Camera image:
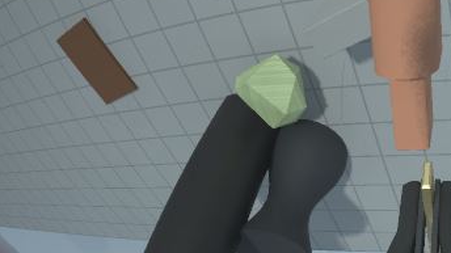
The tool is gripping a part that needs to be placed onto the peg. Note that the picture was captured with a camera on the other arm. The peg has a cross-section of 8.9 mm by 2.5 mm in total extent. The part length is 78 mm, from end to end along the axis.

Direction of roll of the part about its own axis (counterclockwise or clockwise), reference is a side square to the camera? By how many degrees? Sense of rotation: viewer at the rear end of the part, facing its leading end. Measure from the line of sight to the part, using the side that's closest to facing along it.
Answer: Clockwise, 8°

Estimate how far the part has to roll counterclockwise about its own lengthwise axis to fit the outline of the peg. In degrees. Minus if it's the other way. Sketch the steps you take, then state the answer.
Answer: Across its leading end, its midline runs from [399, 135] to [431, 135]
Matched to the peg, that would run from [399, 135] to [431, 135]
So it's rolled about 0°
Answer: 0

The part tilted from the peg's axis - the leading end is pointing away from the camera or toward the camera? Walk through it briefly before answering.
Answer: If it were straight, the part would be seen about 44° from end-on
It's seen about 62° from end-on
Its rear end leans 62 - 44 = 18° away from the camera, so its leading end points toward the camera
Answer: Toward

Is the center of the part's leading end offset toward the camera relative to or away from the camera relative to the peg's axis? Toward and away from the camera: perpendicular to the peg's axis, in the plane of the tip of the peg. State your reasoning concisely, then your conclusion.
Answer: Leading end at [415, 135], peg at [426, 173]
Gap along the axis ≈ 21.8 mm
Pushed straight on, it lands at [422, 196]
Its miss has a component of 21.8 px toward the camera
Scale that way ≈ 3.08 px/mm
Offset = 21.8 / 3.08 = 7.1 mm
Answer: Toward

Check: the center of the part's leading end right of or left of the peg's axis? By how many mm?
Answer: Left, 1.7 mm

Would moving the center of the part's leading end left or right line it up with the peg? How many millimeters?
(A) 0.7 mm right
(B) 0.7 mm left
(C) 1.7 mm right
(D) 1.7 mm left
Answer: C

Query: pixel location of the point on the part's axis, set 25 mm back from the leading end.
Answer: [407, 21]

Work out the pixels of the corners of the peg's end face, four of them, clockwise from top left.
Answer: [424, 161], [431, 161], [429, 186], [422, 186]

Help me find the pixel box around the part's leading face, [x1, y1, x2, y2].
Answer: [395, 121, 433, 151]

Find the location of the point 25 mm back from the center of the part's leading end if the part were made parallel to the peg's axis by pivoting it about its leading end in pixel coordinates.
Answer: [405, 39]

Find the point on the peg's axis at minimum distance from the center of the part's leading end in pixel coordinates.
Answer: [420, 112]
